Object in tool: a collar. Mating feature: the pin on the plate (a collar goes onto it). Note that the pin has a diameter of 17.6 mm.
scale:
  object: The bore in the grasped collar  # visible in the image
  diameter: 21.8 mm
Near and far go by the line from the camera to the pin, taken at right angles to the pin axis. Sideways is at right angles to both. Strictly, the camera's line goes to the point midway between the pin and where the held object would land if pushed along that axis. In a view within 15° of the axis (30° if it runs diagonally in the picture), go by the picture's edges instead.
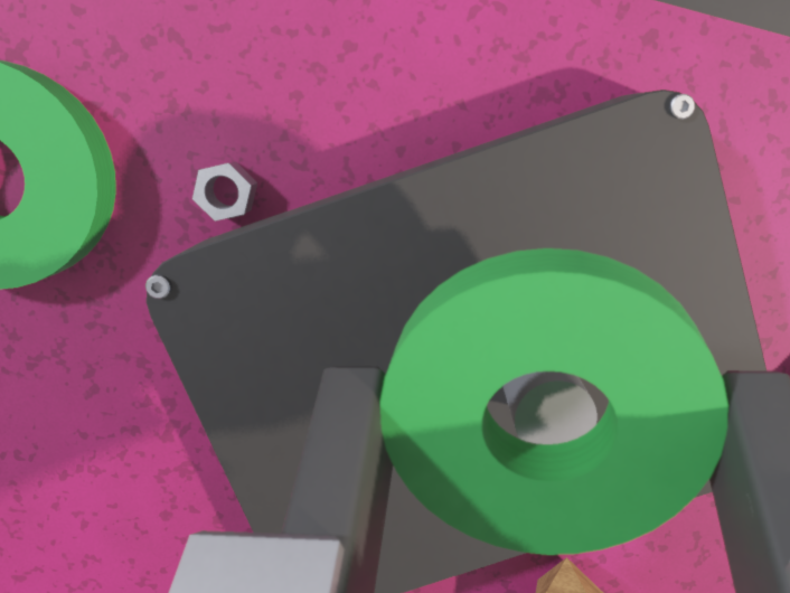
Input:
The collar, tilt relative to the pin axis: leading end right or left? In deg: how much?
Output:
Right, 11°
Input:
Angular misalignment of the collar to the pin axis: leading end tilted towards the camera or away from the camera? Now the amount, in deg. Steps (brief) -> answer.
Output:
Leading end at [546, 394]
10 mm back along its center line: [549, 430]
If it were straight, that would be at [558, 420]
The difference has a component of 6.1 px away from the camera
At about 5.68 px/mm, that's 6.1 / 5.68 = 1.1 mm
Its back end leans asin(1.1 / 10) = 6° that way, so its leading end points towards the camera
Final answer: Towards, 6°
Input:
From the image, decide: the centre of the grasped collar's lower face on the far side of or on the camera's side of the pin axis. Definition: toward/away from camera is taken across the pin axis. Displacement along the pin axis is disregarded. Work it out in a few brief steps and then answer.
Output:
Leading end at [546, 394], pin at [555, 419]
Gap along the axis ≈ 19.5 mm
Pushed straight on, it lands at [528, 353]
Its miss has a component of 71.4 px towards the camera
Scale that way ≈ 4.42 px/mm
Offset = 71.4 / 4.42 = 16.2 mm
Final answer: Camera's side
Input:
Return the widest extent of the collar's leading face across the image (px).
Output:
318 px
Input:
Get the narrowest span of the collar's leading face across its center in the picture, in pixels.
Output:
265 px
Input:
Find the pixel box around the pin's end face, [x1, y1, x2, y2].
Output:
[514, 381, 596, 457]
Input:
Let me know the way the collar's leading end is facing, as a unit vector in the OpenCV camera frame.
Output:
[0.09, -0.39, 0.92]
